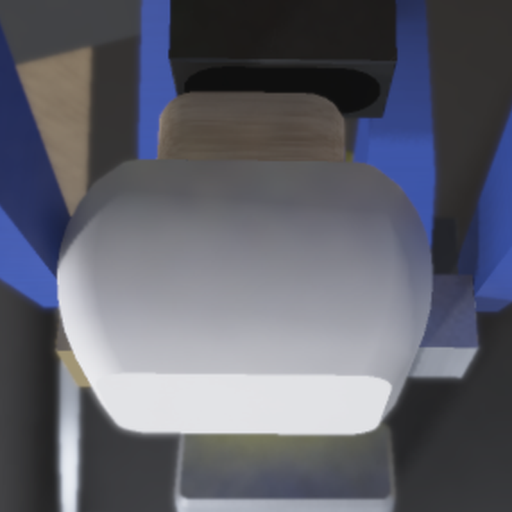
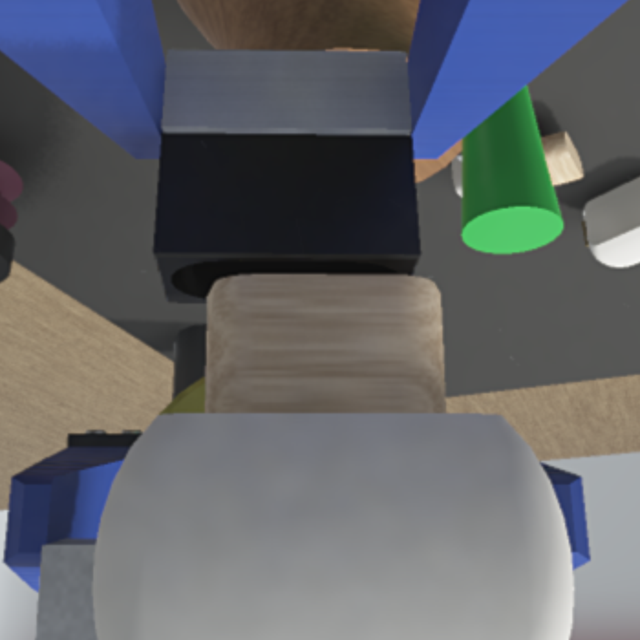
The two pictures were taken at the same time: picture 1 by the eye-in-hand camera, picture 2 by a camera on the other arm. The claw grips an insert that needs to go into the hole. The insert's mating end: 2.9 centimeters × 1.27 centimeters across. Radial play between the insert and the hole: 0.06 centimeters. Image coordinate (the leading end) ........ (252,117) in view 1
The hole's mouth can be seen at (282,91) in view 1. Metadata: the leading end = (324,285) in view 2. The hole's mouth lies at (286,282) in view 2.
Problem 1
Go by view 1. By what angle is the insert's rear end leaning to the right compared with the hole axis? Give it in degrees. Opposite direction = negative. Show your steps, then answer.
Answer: Leading end at (252,117)
30 mm back along its center line: (248,289)
If it were straight, that would be at (249,301)
The difference has a component of 0.8 px to the left
At about 6.77 px/mm, that's 0.8 / 6.77 = 0.1 mm
Its rear end leans asin(0.1 / 30) = 0° that way
Answer: 0
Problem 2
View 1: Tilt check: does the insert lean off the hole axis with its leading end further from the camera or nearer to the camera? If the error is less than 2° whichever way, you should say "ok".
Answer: Further
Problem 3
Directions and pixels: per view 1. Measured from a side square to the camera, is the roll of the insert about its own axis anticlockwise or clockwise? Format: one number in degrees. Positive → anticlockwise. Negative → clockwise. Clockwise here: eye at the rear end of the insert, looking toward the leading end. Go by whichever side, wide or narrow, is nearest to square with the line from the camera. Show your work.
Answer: Across its leading end, its midline runs from (165,116) to (338,119)
Square to the camera, that would run from (165,114) to (338,121)
So it's rolled about 2° anticlockwise
Answer: 2
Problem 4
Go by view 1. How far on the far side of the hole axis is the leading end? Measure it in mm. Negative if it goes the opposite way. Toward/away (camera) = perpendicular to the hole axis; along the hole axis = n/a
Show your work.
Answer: View 1: leading end at (252,117), hole at (282,91)
View 2: leading end at (324,285), hole at (286,282)
Let g be the gap along the axis, d the offset away from view 1's camera, and s the offset to the right in view 1
s ≈ -4.6 mm
In view 1 it looks 3.9 mm out along the axis: 0.87 g + 0.49 d + 0.01 s = 3.9
In view 2 it looks 0.4 mm out along the axis: 0.93 g - 0.37 d - 0.01 s = 0.4
Solving: g = 2.1 mm, d = 4.3 mm
Answer: 4.3
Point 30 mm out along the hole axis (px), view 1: (281,279)
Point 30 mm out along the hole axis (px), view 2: (286,523)
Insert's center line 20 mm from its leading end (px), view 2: (326,450)
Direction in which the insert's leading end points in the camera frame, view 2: [0.00, -0.96, 0.28]
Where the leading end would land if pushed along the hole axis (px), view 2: (323,269)
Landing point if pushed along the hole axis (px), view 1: (252,105)
